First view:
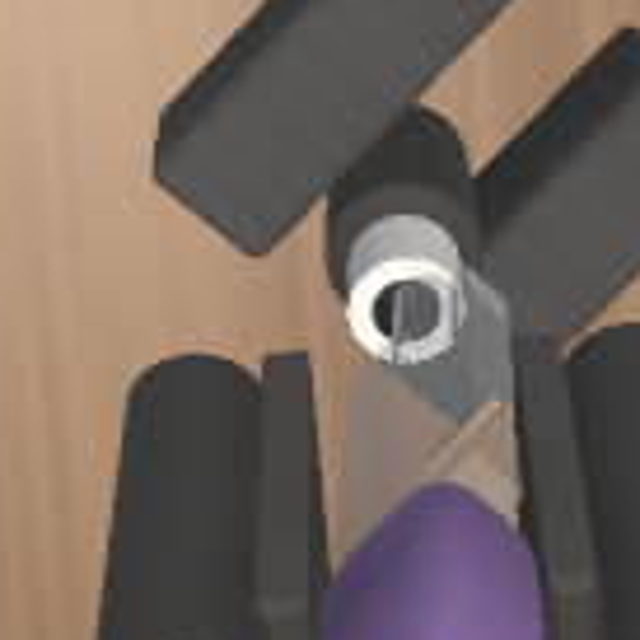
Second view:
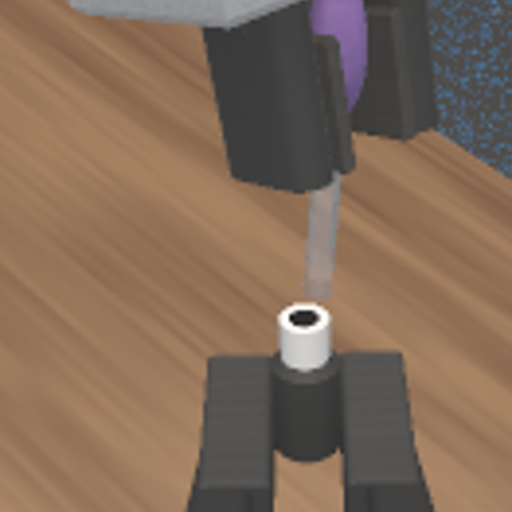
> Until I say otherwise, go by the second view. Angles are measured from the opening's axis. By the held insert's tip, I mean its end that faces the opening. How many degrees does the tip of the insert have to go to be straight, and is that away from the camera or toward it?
2°, toward the camera
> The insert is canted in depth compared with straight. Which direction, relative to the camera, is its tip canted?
Away from the camera
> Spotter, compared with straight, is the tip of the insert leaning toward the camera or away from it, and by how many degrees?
Away from the camera, 2°
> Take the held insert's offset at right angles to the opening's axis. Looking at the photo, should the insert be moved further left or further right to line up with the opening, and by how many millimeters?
Further left, 1.8 mm
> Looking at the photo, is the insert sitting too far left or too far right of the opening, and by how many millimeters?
Too far right, 1.8 mm
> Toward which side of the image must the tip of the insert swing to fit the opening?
Right
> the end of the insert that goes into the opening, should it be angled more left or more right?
right
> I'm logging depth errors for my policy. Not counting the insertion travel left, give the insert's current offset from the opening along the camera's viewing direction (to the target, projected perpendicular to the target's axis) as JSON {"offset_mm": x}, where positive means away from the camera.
{"offset_mm": -3.3}
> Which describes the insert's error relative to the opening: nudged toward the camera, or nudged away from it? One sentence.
It's nudged toward the camera.
